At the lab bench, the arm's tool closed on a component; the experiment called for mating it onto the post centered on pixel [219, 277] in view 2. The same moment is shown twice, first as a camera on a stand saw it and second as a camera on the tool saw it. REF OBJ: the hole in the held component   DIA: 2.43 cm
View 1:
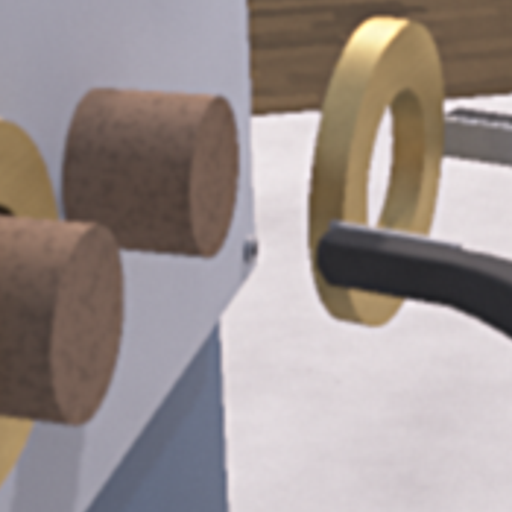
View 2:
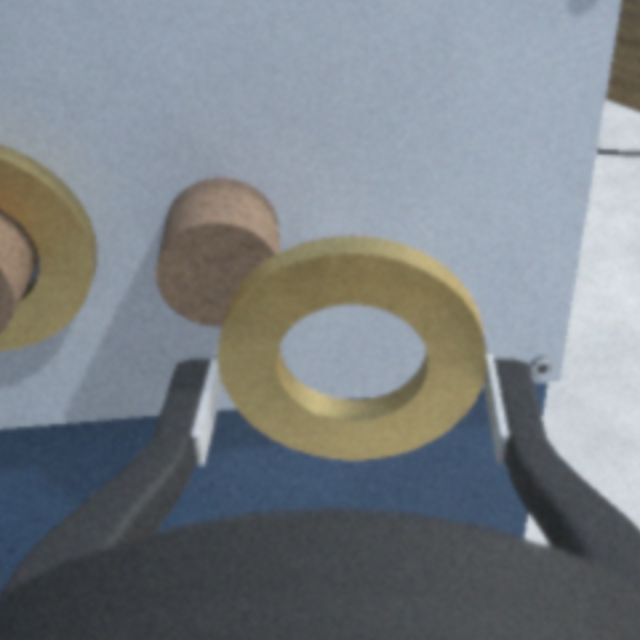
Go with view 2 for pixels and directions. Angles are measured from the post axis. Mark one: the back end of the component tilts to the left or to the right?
left

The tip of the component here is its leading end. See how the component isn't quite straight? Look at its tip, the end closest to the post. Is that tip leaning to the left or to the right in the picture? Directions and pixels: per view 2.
Right

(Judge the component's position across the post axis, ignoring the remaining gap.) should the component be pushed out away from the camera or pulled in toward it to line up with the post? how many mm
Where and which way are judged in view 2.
pulled in toward the camera, 5.4 mm

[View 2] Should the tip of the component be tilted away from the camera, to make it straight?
Yes

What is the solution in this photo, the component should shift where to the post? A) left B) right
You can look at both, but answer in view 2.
A
